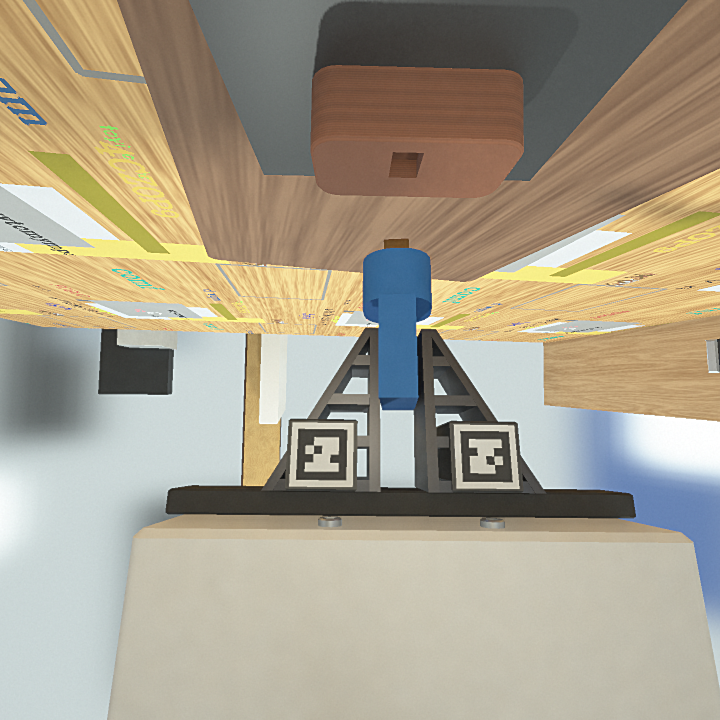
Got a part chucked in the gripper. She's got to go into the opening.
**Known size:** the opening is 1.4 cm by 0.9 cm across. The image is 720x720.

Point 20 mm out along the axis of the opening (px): (404, 230)
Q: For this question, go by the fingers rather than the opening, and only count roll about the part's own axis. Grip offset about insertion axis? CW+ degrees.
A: -6°
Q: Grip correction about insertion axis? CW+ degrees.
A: +6°
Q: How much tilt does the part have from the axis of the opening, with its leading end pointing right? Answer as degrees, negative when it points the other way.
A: -1
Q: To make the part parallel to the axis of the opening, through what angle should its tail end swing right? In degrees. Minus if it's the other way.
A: -1
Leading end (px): (396, 249)
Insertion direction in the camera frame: [0.01, -1.00, 0.06]
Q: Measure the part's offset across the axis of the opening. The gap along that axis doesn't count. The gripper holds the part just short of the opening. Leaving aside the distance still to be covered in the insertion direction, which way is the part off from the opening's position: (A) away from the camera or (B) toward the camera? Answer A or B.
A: A
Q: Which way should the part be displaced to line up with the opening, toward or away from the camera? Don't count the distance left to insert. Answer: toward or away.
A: toward
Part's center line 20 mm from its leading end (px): (397, 310)
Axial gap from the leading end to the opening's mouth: 25 mm
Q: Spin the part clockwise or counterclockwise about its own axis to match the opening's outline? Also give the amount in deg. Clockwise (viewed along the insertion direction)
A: Clockwise, 6 degrees
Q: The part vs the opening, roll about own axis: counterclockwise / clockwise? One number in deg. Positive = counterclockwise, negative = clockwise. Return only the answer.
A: 6
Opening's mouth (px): (405, 165)
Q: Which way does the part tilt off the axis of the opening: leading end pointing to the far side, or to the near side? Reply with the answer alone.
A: Far side
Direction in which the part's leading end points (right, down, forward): [0.01, -0.97, 0.25]
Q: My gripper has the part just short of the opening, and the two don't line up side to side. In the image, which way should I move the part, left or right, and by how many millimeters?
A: Right, 3 mm
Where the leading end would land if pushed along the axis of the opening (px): (397, 170)
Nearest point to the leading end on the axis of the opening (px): (404, 246)
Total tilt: 11 degrees
